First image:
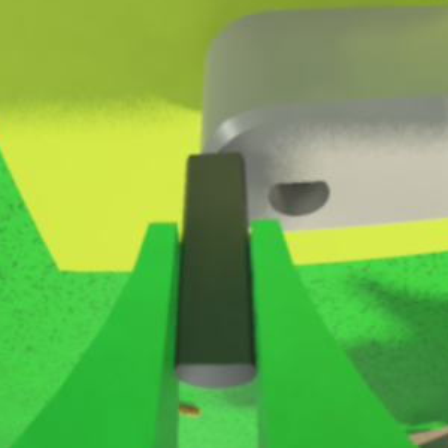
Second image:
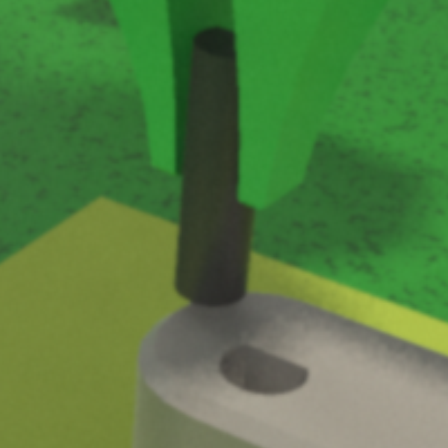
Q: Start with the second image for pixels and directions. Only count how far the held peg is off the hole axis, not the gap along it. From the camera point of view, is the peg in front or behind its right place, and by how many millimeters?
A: Behind, 12.9 mm

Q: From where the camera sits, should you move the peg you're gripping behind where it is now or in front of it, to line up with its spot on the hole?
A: In front

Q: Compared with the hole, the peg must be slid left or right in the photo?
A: Right

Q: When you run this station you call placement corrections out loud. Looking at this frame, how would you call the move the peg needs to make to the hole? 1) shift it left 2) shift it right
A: 2
